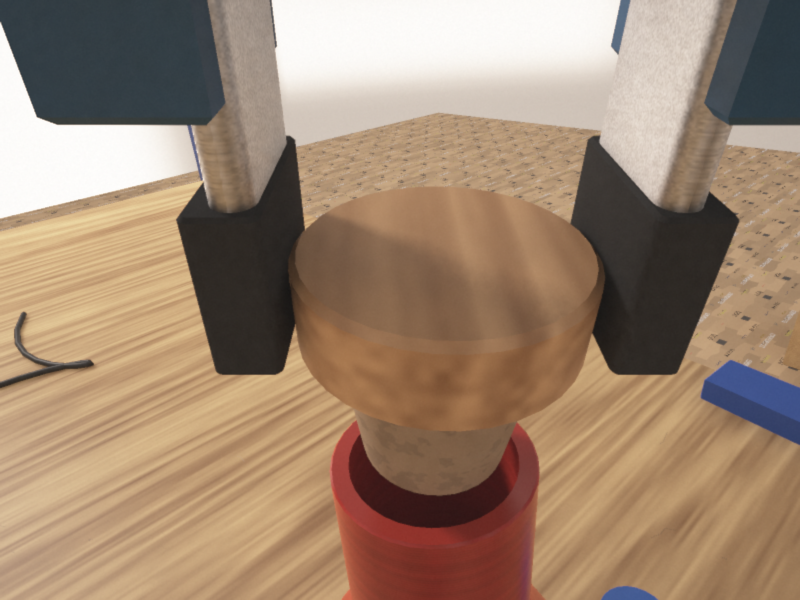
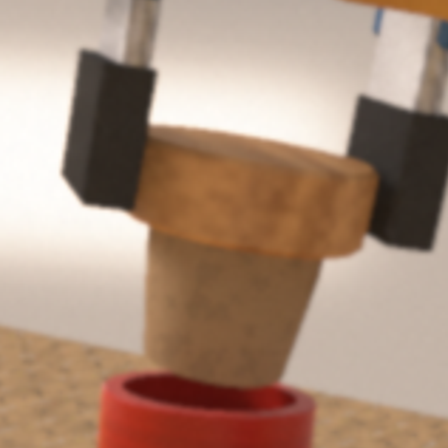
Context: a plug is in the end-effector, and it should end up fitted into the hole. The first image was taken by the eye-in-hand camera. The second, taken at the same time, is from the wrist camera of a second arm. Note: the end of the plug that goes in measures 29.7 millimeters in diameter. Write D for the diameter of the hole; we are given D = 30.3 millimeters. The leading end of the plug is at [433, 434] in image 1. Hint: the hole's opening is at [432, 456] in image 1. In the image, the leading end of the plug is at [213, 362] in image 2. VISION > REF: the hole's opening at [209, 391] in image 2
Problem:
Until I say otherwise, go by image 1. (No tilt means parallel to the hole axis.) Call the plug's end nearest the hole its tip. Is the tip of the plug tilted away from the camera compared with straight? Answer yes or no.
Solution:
yes
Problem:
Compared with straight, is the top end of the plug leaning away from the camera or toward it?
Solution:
Toward
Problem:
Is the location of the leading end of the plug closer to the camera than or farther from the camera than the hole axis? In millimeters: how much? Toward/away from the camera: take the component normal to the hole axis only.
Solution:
0 mm
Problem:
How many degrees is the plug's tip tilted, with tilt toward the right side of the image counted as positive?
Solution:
-4°
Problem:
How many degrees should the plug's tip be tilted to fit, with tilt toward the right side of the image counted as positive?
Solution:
4°
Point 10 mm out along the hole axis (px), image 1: [430, 412]
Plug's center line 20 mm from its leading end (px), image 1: [438, 346]
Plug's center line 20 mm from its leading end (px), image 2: [234, 249]
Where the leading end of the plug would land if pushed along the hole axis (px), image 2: [210, 391]
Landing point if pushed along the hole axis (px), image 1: [434, 456]
